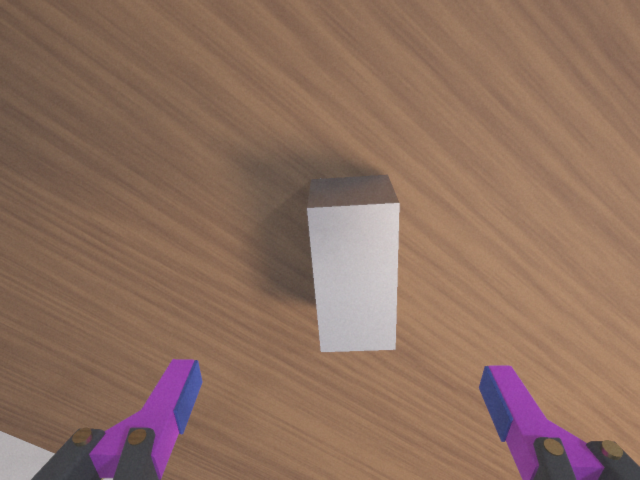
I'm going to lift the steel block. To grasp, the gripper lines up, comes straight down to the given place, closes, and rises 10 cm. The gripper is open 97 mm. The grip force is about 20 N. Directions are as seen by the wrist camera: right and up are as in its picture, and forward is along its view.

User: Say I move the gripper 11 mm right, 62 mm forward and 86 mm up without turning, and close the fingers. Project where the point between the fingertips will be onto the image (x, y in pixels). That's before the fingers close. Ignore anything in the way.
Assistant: [355, 161]

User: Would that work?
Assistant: No

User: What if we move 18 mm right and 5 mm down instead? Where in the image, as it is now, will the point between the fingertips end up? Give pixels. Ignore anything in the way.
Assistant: [392, 386]

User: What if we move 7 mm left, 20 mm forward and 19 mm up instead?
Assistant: [319, 309]

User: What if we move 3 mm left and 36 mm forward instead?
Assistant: [329, 345]

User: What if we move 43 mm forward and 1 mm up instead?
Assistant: [334, 338]
